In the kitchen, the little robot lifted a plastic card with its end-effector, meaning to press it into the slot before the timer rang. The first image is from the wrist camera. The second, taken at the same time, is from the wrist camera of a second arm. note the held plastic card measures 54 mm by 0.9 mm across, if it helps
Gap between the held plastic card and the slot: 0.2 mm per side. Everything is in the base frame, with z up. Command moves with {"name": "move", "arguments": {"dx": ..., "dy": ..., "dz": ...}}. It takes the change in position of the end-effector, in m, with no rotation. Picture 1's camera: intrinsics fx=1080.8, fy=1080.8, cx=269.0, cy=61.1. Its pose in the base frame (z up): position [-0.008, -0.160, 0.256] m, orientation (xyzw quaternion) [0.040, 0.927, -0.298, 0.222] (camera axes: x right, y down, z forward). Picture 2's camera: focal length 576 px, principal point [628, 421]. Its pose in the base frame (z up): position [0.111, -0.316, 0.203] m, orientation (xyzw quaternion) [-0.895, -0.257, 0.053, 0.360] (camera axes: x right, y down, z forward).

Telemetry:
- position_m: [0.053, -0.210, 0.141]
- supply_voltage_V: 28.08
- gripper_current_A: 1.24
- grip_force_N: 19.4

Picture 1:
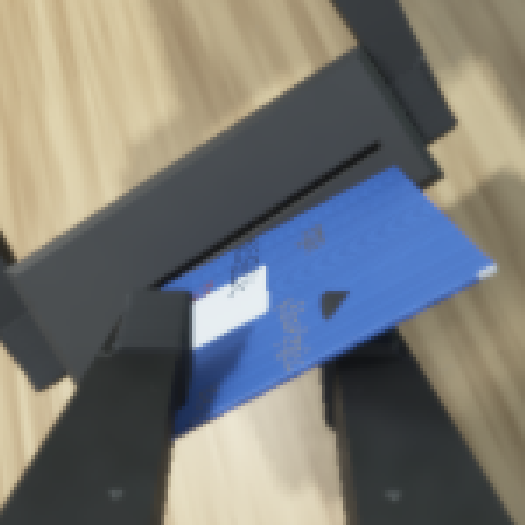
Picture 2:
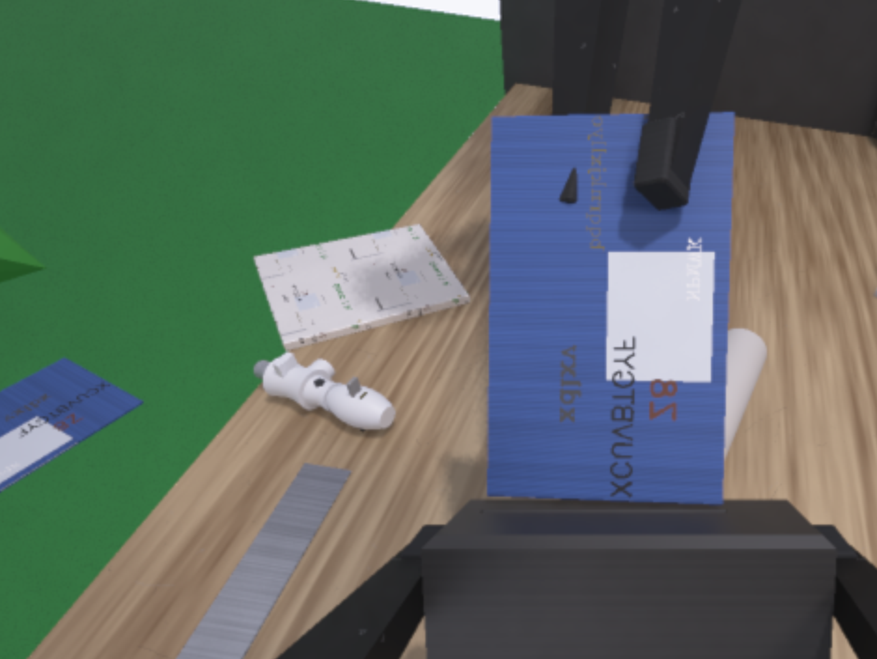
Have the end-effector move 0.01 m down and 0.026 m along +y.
{"name": "move", "arguments": {"dx": 0.000, "dy": 0.026, "dz": -0.010}}
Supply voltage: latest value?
28.08 V
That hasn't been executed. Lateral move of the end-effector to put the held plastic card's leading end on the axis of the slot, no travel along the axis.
{"name": "move", "arguments": {"dx": 0.001, "dy": -0.002, "dz": 0.002}}
